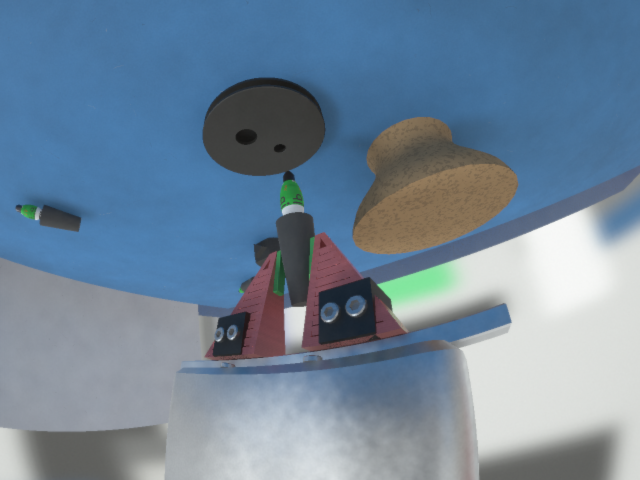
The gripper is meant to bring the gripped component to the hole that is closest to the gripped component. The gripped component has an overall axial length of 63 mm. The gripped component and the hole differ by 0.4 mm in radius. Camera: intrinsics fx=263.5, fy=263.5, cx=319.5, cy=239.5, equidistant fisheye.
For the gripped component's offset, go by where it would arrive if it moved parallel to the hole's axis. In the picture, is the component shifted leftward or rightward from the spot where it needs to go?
It's shifted rightward.
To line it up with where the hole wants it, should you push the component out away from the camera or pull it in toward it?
Push out
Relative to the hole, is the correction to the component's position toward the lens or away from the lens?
Away from the lens
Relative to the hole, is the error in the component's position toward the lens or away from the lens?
Toward the lens
